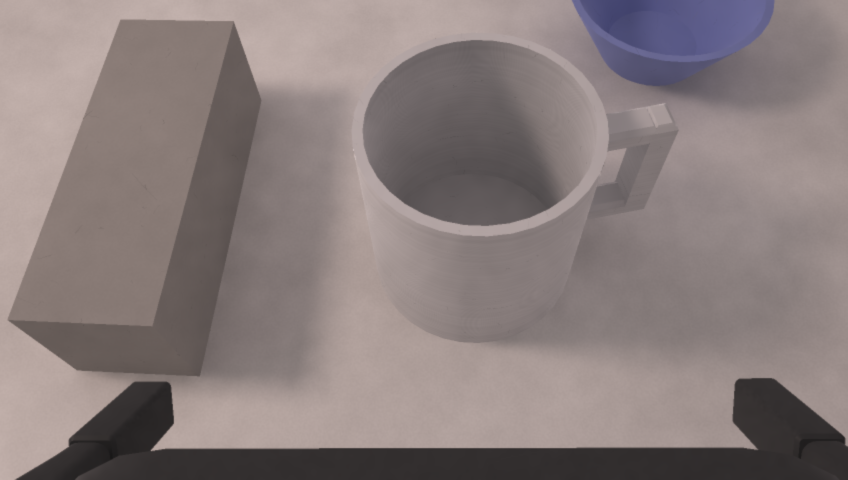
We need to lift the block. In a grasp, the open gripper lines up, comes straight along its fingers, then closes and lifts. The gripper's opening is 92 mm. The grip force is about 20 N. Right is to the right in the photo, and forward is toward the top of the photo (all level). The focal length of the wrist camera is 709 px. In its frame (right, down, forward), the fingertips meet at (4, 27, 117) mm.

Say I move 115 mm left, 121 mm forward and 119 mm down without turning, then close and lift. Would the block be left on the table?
No.
